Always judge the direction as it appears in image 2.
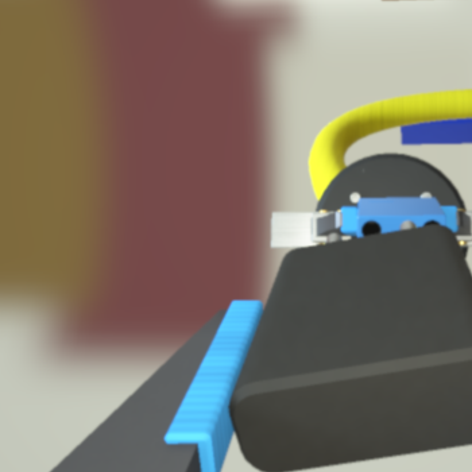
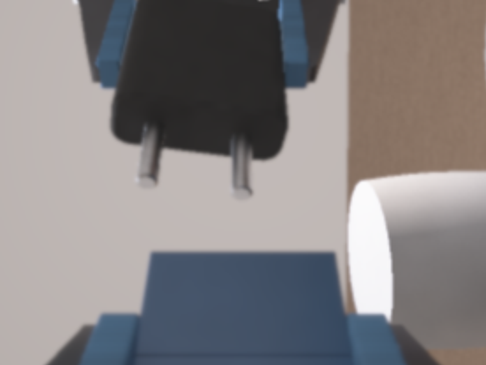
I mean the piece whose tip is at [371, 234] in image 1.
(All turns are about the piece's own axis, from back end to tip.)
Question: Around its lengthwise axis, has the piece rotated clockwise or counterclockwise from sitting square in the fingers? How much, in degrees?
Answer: 10 degrees clockwise

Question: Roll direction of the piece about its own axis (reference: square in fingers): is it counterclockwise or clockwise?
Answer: clockwise

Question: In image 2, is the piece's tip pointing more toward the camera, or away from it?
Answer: toward
